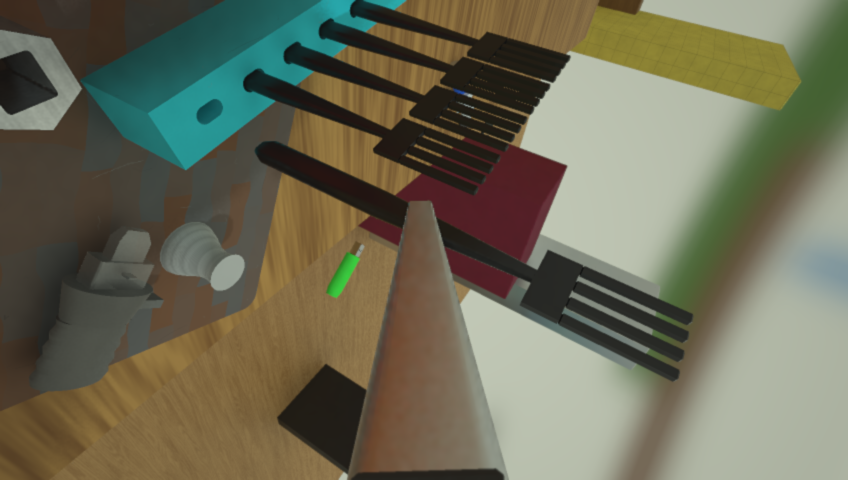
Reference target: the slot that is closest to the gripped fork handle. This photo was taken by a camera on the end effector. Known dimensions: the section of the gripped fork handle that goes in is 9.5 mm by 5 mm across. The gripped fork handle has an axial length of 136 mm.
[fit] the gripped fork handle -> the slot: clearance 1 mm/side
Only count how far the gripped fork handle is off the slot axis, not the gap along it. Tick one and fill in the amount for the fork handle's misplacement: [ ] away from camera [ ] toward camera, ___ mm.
Toward camera, 2.4 mm
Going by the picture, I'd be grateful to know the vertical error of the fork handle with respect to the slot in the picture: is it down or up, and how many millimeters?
Down, 3.9 mm
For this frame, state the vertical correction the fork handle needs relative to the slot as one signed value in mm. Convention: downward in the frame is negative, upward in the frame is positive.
+3.9 mm
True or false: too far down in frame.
True
